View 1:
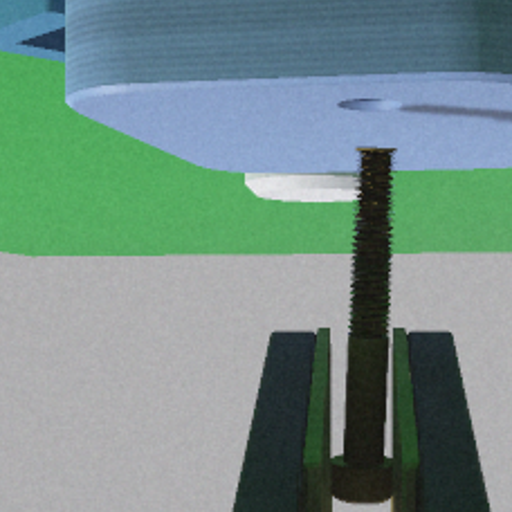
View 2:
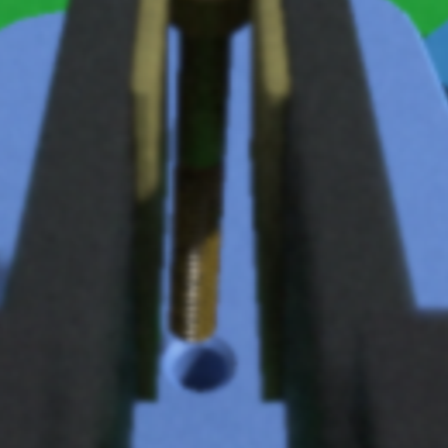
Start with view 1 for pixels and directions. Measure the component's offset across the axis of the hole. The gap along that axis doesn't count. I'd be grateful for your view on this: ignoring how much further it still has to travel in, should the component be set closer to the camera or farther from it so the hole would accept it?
closer

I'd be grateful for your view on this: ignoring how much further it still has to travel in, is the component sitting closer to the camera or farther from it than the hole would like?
farther

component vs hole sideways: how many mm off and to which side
0.6 mm, right

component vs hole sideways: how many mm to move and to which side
0.6 mm, left

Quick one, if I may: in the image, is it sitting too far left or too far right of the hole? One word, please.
right

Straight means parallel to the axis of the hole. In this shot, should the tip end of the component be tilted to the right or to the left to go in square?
It should be tilted to the left.

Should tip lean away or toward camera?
away

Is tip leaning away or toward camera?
toward
